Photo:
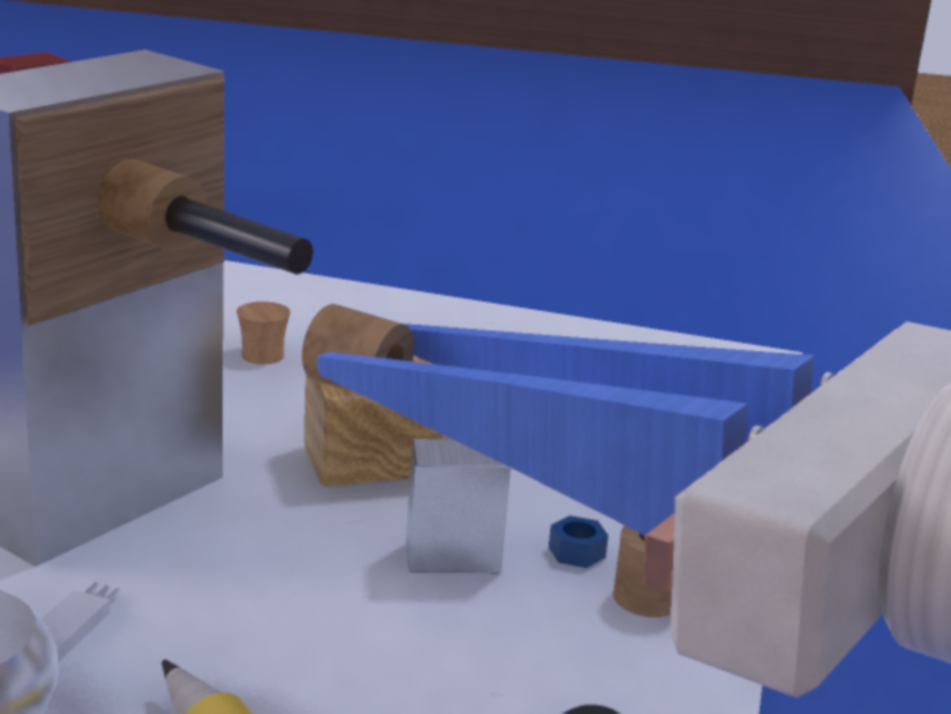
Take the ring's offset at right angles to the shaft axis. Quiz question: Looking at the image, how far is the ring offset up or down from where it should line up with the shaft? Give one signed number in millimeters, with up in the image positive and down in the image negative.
-19 mm
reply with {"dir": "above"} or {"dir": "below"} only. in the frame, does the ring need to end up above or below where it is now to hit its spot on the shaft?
{"dir": "above"}
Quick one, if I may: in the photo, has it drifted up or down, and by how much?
Down, 19 mm
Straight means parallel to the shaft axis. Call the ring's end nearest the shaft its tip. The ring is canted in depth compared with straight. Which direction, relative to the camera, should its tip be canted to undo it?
Away from the camera
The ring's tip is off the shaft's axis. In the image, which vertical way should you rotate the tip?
Up
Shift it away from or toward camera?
Toward
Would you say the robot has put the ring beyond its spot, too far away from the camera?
Yes
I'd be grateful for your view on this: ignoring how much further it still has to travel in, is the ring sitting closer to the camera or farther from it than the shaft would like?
farther
